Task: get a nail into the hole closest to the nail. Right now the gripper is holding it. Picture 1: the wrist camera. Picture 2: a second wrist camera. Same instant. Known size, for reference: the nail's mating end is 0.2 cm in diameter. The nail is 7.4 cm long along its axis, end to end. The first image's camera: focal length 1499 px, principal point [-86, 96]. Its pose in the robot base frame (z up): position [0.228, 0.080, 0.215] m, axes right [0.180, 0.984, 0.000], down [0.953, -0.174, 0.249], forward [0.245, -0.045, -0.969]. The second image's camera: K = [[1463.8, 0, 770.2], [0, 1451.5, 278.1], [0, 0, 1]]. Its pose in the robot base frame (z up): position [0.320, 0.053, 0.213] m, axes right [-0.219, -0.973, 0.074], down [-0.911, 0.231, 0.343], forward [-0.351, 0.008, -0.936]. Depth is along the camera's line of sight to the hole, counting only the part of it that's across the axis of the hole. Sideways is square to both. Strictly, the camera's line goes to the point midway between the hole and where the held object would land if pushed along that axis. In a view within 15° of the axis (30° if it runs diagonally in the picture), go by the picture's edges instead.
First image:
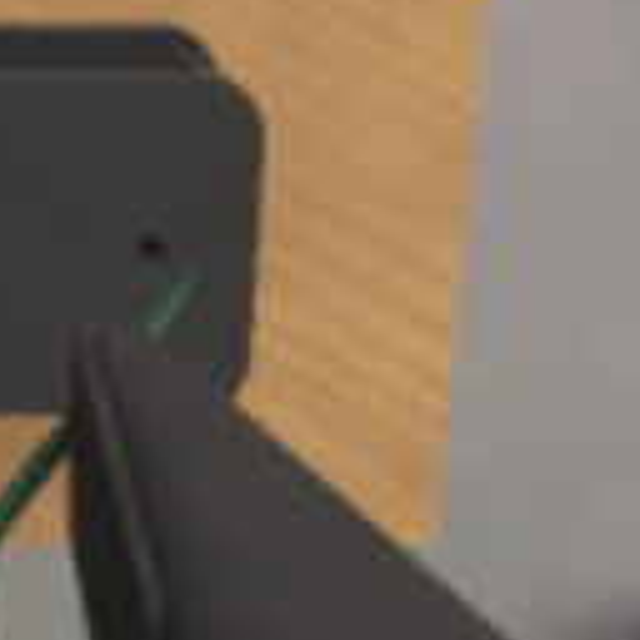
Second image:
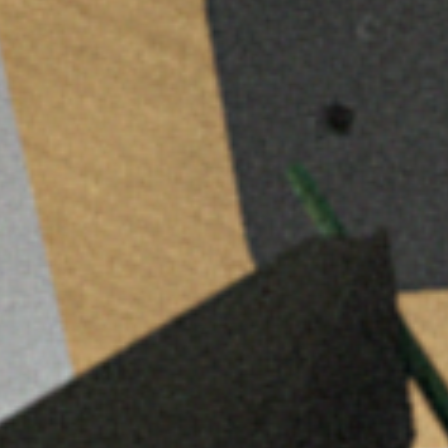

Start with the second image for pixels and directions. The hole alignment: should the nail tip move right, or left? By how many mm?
3 mm right
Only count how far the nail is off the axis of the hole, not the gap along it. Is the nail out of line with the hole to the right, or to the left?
left
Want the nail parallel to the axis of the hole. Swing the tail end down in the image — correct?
no
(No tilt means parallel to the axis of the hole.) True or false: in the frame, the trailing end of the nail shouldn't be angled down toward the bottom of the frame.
True
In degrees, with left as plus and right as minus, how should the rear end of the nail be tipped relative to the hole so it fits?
+23°
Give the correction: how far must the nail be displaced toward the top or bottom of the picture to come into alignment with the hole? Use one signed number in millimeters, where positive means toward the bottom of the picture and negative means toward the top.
-2 mm
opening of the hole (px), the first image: [151, 253]
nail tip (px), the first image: [195, 268]
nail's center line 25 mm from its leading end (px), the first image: [137, 342]
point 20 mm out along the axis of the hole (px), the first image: [182, 323]
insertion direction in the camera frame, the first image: [0.00, -0.25, 0.97]
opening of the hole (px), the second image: [338, 118]
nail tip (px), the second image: [290, 163]
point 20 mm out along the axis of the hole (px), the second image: [295, 168]
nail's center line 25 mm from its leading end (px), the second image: [342, 245]
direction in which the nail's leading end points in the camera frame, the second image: [-0.45, -0.35, 0.82]
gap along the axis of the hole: 10 mm
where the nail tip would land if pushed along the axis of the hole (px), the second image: [312, 138]
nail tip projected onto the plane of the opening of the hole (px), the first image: [179, 236]
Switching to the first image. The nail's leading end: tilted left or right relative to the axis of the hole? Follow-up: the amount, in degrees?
18 deg right
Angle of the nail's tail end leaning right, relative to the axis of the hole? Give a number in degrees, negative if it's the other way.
-18
